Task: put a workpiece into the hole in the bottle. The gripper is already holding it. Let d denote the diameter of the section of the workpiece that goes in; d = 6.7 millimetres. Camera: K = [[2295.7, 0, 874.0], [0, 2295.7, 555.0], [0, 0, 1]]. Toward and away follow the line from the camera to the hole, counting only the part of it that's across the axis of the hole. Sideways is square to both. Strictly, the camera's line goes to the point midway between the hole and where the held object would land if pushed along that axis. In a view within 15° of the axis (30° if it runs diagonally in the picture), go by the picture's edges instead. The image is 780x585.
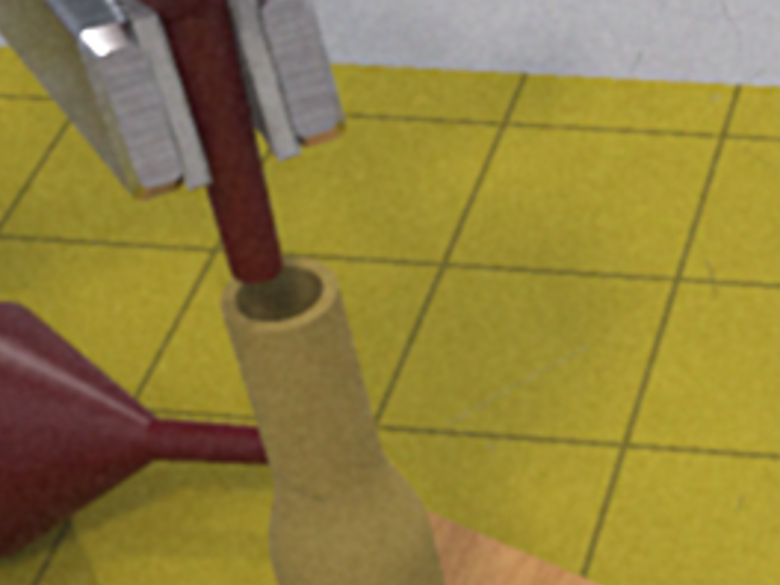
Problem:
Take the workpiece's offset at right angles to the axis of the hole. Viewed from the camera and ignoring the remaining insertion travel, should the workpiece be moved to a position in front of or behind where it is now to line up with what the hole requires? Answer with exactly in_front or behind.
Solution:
in_front
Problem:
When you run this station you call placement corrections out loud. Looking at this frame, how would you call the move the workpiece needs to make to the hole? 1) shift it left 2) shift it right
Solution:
2
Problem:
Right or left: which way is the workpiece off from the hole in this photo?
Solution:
It's off to the left.
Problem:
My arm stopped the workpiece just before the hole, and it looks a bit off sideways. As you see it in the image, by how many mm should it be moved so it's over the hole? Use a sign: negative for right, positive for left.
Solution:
-1.3 mm
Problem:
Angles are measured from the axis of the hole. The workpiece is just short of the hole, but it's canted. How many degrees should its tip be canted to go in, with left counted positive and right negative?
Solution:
-2°
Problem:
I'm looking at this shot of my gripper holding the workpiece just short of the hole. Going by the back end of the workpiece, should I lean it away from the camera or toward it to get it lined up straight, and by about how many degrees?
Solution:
Away from the camera, 2°
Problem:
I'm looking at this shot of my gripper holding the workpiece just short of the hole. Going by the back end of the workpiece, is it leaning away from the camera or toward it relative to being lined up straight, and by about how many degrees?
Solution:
Toward the camera, 2°
